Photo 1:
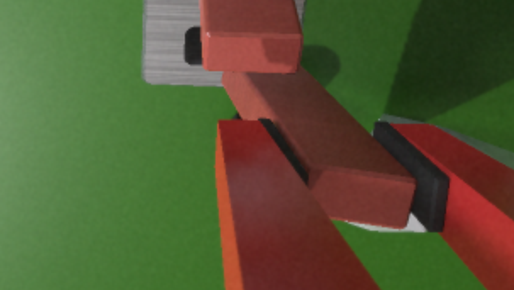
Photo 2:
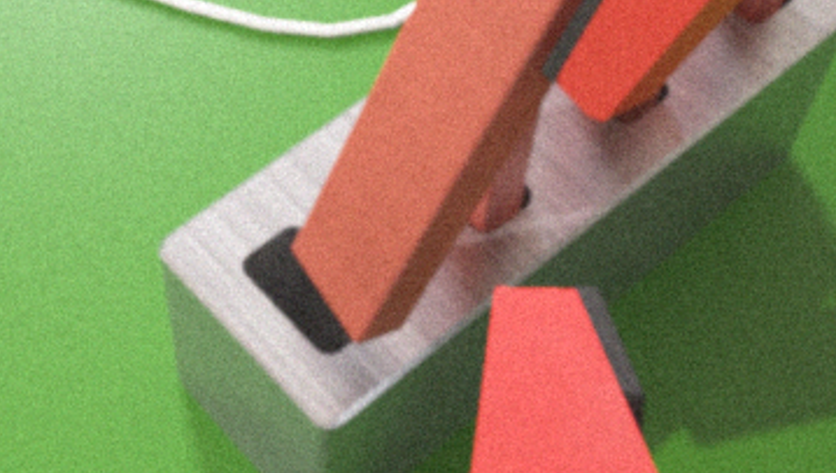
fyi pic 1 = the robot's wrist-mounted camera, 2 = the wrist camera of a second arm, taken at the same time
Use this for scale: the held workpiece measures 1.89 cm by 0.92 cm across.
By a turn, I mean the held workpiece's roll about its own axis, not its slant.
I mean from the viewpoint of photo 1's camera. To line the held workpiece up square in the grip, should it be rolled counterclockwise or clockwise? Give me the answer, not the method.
counterclockwise

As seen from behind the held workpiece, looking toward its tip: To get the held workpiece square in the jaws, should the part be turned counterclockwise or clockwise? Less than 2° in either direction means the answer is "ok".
counterclockwise
